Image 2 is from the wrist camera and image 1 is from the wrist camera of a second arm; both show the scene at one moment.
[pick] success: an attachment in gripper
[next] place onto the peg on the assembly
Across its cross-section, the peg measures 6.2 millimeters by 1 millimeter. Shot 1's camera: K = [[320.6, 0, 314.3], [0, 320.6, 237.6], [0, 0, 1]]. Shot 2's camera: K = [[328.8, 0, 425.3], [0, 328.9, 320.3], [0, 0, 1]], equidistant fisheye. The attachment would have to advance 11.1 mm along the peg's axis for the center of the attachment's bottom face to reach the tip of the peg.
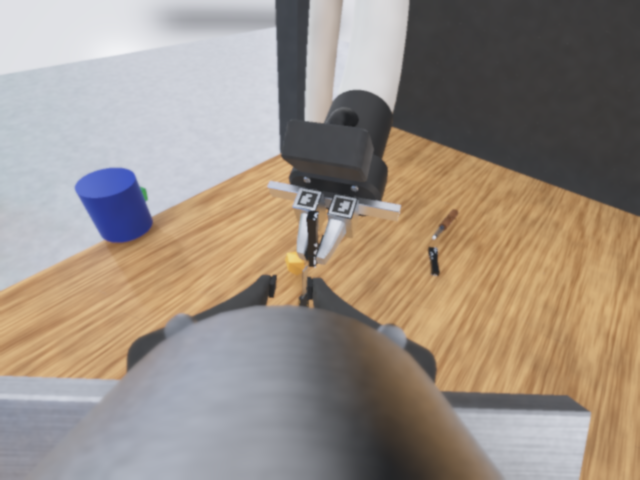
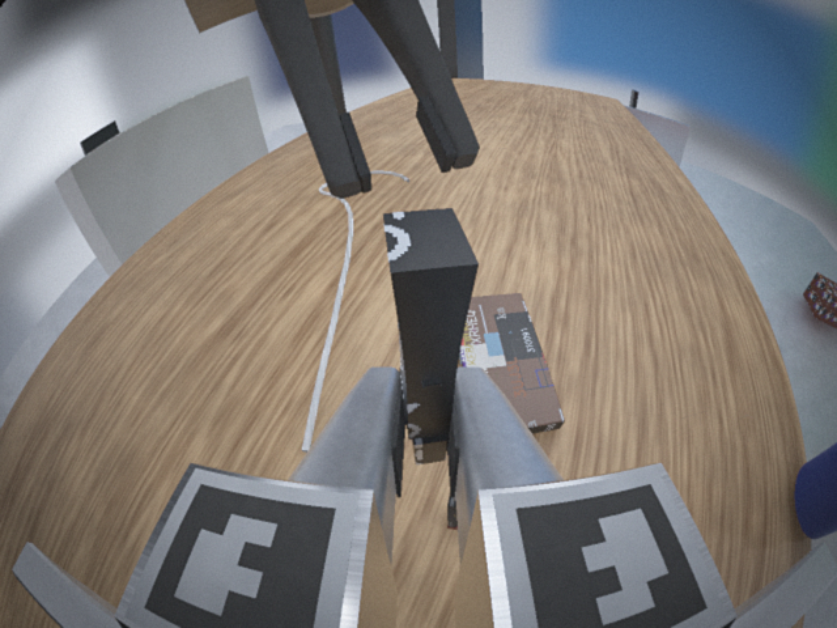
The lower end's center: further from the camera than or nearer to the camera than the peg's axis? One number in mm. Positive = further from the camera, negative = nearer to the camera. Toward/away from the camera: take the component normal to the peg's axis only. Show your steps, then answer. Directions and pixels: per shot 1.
Shot 1: lower end at (313, 261), peg at (305, 268)
Shot 2: lower end at (425, 436), peg at (460, 460)
Let g be the gap along the axis, d the offset away from shot 1's camera, and s the offset to the right in shot 1
s ≈ 5.6 mm
In shot 1 it looks 4.8 mm out along the axis: 0.66 g + 0.75 d - 0.01 s = 4.8
In shot 2 it looks 3.9 mm out along the axis: 0.3 g - 0.86 d - 0.41 s = 3.9
Solving: g = 11.1 mm, d = -3.3 mm
Final answer: -3.3
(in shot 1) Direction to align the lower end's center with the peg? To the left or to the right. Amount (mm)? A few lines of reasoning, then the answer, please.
Lower end at (313, 261), peg at (305, 268)
Gap along the axis ≈ 11.1 mm
Pushed straight on, it lands at (312, 272)
Its miss has a component of 7.8 px to the right
Scale that way ≈ 1.39 px/mm
Offset = 7.8 / 1.39 = 5.6 mm
Final answer: 5.6 mm left
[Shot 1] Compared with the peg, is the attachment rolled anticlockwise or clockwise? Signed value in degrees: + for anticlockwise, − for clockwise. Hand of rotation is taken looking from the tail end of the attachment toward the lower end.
21
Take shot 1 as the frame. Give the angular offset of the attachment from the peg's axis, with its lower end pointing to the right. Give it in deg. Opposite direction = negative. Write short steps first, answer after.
Lower end at (313, 261)
30 mm back along its center line: (312, 228)
If it were straight, that would be at (315, 229)
The difference has a component of 2.9 px to the left
At about 1.59 px/mm, that's 2.9 / 1.59 = 1.8 mm
Its tail end leans asin(1.8 / 30) = 3° that way, so its lower end points to the right
Final answer: 3
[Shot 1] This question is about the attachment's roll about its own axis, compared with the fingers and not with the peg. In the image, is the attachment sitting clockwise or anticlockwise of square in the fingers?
anticlockwise
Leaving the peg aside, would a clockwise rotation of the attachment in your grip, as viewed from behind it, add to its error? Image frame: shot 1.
No
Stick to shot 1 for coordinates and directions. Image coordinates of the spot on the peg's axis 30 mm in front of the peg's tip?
(306, 238)
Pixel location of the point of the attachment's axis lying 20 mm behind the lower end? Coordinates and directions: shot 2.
(425, 377)
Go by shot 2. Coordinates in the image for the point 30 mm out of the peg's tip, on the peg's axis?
(466, 389)
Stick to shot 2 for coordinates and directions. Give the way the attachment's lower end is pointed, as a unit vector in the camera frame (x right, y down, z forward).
[0.00, 0.67, 0.74]
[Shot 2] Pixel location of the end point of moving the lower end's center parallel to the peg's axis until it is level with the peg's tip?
(429, 455)
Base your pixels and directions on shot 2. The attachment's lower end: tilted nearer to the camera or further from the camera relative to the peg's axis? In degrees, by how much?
0 deg
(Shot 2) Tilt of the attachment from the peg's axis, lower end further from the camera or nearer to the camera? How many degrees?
0 deg
